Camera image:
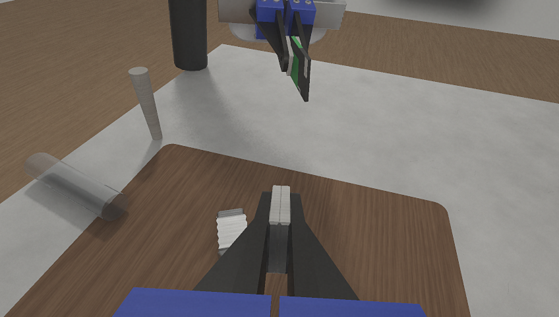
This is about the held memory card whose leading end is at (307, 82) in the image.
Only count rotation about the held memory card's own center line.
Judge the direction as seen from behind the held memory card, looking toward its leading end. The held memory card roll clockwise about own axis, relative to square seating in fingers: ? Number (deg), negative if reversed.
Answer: 6.0
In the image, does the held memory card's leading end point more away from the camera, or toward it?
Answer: toward
